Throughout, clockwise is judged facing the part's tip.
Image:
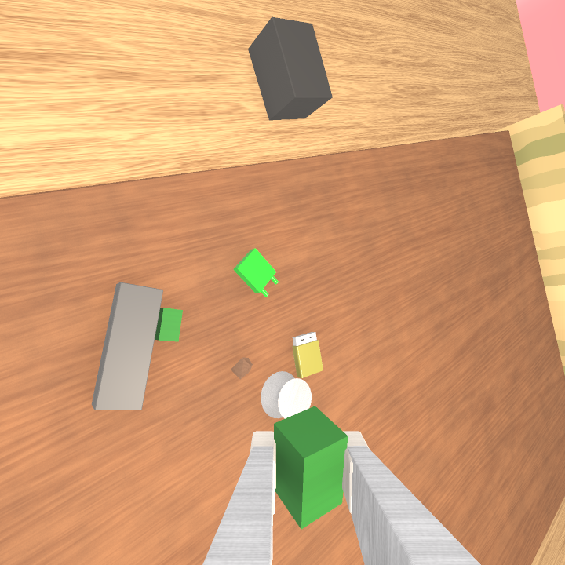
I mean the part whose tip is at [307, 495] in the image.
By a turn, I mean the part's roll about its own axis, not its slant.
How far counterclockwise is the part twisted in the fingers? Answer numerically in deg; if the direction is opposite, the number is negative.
-31
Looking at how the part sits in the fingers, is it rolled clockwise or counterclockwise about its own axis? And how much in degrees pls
31° clockwise
